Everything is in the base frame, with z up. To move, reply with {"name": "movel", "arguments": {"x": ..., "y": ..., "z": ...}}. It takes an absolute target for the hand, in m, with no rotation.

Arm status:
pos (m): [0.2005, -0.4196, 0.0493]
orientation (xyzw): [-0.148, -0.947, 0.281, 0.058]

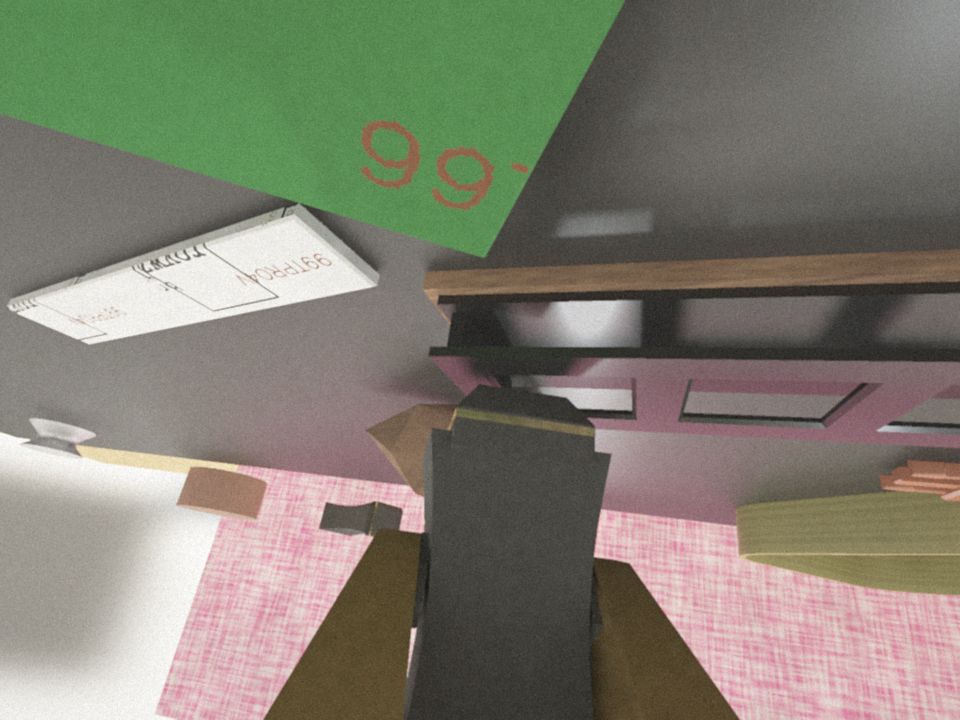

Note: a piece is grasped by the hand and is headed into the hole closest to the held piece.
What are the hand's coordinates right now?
[0.2005, -0.4196, 0.0493]
